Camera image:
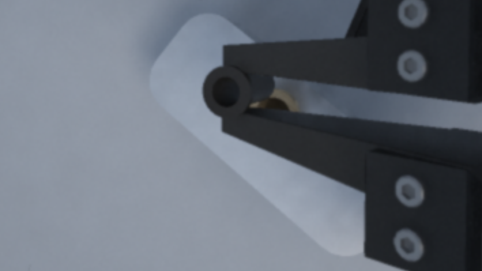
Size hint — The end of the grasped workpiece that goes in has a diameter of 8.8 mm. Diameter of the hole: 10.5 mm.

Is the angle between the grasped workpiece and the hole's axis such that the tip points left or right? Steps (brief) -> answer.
Tip at (258, 83)
20 mm back along its center line: (226, 91)
If it were straight, that would be at (246, 86)
The difference has a component of 19.6 px left
At about 4.41 px/mm, that's 19.6 / 4.41 = 4.4 mm
Its back end leans asin(4.4 / 20) = 13° that way, so its tip points right
So: right

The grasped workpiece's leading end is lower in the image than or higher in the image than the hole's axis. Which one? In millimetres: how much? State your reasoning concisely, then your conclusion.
Tip at (258, 83), hole at (272, 115)
Gap along the axis ≈ 18.1 mm
Pushed straight in, it lands at (267, 82)
Its miss has a component of 33.4 px toward the top of the picture
Scale that way ≈ 3.52 px/mm
Offset = 33.4 / 3.52 = 9.5 mm
So: higher, 9.5 mm

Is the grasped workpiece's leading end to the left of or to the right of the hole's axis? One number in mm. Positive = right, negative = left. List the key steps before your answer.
Tip at (258, 83), hole at (272, 115)
Gap along the axis ≈ 18.1 mm
Pushed straight in, it lands at (267, 82)
Its miss has a component of 4.5 px left
Scale that way ≈ 3.48 px/mm
Offset = 4.5 / 3.48 = 1.3 mm
So: -1.3
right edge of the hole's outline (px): (290, 115)
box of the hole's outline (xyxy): [254, 97, 290, 134]
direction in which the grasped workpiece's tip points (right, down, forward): [0.41, 0.00, 0.91]
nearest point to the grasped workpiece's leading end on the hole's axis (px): (264, 121)
